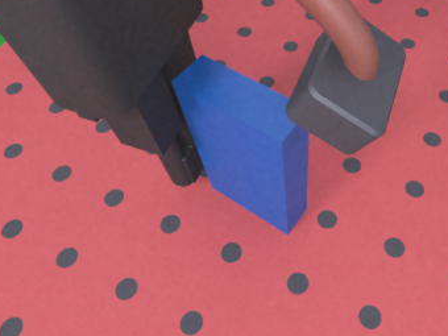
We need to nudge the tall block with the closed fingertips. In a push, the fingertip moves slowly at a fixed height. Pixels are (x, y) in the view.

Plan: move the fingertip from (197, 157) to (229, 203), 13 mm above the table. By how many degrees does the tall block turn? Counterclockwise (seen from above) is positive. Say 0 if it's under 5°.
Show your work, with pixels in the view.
In the view, it goes mostly down.
The center of mass is at (250, 156). Projected to the push's height, it's at (257, 190).
The push's line passes left of the center of mass.
Pushing down, left of the center of mass, turns it counterclockwise.
Answer: 28
